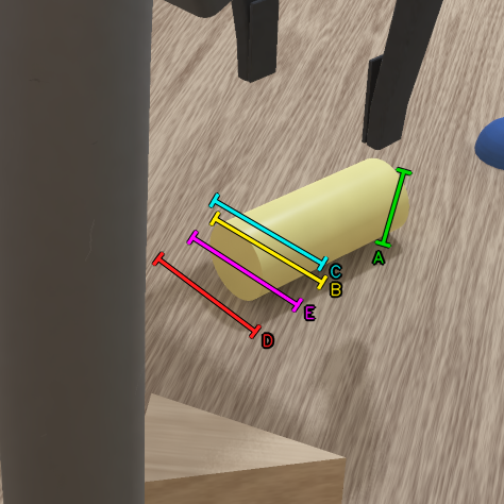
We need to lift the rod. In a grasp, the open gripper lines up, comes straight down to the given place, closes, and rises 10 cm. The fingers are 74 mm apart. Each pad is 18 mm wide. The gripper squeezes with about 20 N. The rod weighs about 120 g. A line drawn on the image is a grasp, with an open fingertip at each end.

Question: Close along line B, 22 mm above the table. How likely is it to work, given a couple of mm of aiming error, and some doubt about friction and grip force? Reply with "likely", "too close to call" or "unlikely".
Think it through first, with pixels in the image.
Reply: Open fingertips: [214, 218] and [322, 282]
Way in: clear.
The fingers overlap it by 19 mm from their tips.
Width at the pads: 40 mm
Once gripped, the pads press on it about 5° from head-on.
Weight: about 120 g
Center of mass: [312, 226], 33 mm horizontally from the middle of where it's gripped
The pads can hold that.
Answer: likely
